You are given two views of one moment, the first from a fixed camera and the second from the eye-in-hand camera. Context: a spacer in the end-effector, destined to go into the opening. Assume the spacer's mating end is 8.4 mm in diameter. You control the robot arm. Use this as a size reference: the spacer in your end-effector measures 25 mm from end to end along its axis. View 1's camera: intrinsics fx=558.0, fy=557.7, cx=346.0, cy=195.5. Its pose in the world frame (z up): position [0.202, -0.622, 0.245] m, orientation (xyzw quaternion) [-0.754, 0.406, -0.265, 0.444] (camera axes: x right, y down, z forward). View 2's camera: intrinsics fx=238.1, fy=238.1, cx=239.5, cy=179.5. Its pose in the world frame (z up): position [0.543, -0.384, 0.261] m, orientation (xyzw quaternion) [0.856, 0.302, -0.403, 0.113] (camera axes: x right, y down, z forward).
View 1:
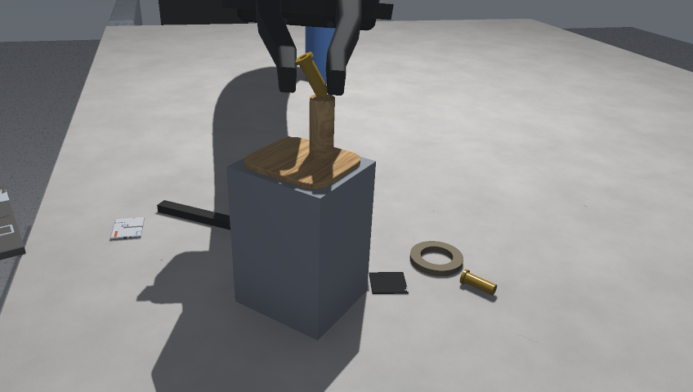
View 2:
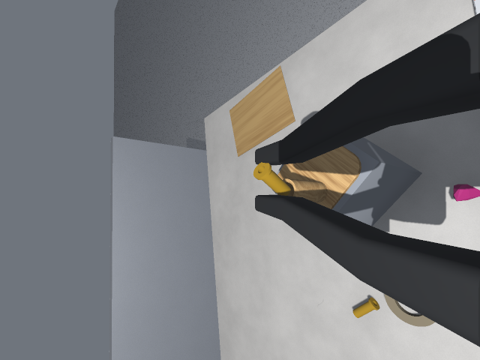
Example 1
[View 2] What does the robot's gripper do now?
Swing the spacer's tail end 29° down in the image, pivoting on its tip. Then slide it straight in.

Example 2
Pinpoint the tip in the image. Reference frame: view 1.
(322, 93)

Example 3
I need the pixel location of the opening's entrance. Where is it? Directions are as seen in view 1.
(322, 97)

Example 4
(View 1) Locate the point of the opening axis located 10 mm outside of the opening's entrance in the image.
(322, 81)

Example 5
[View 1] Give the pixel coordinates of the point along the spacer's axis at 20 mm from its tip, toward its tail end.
(306, 64)

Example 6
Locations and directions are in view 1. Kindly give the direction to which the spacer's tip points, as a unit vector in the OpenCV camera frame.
[0.45, 0.78, 0.44]

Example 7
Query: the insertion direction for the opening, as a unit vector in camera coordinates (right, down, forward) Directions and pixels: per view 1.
[-0.04, 0.88, 0.47]

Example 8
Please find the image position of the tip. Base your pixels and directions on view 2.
(284, 191)

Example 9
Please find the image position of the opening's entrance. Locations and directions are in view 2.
(286, 190)

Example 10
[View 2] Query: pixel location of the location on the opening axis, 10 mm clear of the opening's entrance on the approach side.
(275, 190)

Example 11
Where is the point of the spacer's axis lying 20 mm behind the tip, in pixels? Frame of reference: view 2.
(266, 174)

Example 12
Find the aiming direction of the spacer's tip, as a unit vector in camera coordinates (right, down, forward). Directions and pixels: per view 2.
[0.64, 0.52, 0.56]

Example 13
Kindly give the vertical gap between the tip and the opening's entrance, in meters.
0.0022 m

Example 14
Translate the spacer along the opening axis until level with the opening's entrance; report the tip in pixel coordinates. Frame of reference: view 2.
(286, 191)

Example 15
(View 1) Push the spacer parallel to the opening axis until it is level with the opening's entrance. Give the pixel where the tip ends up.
(322, 97)
